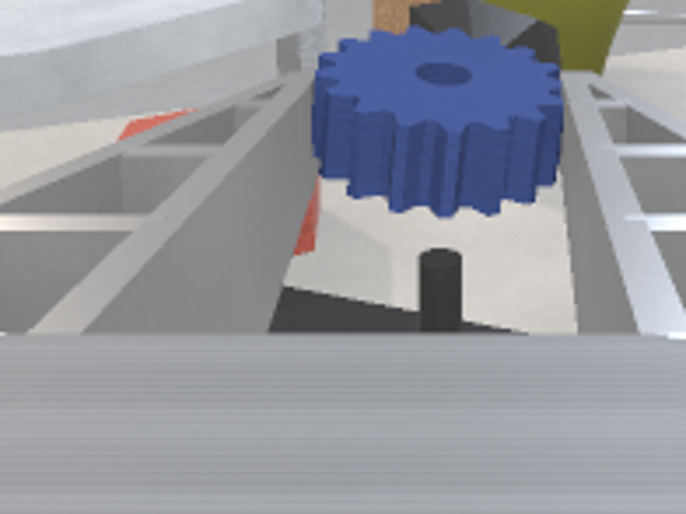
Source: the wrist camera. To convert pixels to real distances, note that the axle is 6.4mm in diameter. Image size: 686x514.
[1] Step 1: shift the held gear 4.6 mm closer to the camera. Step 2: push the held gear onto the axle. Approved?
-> No. That move goes the wrong way. Tilt the held gear's back end 6° left and 8° farther from the camera, pivoting on its leading end. Move the held gear 4.6 mm farther from the camera. Then push it straight on.
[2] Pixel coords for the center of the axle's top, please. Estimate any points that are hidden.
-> (439, 257)
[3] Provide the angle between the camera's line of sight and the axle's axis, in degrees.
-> 65°
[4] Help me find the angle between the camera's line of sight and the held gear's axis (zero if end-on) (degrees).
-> 63°
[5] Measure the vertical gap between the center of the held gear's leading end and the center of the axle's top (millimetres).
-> 17.1 mm
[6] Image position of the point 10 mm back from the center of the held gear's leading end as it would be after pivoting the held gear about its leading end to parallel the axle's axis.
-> (434, 81)
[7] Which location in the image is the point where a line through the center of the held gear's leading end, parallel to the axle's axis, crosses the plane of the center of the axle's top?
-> (436, 272)
